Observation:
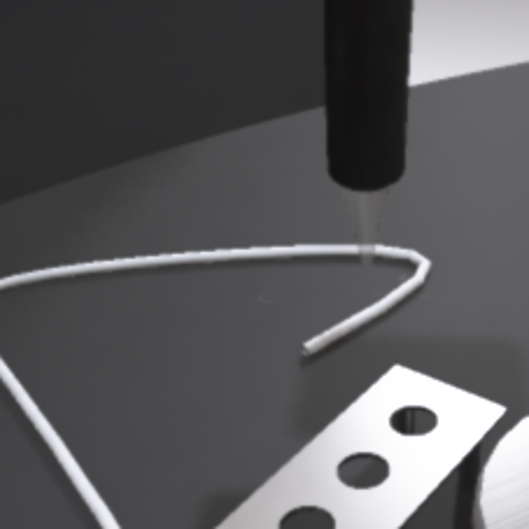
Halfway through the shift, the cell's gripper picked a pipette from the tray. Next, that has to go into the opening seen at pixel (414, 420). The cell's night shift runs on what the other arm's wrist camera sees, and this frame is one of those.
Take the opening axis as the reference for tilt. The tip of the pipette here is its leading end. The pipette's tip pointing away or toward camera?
away
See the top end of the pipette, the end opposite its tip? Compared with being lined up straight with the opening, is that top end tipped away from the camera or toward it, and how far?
Toward the camera, 14.1 degrees.
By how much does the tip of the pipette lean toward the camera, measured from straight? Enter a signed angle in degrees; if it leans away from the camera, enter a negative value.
-14.1°
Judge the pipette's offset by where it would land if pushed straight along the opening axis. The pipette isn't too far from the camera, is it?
No, it isn't.
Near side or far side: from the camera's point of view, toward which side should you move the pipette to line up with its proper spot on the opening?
Far side
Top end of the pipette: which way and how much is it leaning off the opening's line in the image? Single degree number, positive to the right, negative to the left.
1.6°
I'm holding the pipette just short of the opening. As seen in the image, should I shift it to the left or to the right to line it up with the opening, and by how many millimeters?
To the right, 8.5 mm
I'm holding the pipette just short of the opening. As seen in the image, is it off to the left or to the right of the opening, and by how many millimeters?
To the left, 8.5 mm
